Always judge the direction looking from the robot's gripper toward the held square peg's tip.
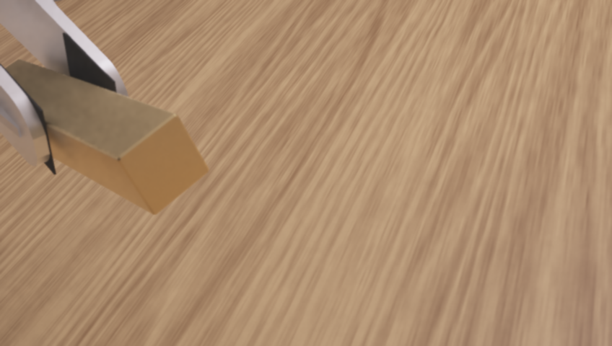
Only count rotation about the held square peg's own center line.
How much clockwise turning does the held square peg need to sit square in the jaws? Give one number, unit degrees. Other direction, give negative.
-14

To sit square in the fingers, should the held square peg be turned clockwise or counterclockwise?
counterclockwise
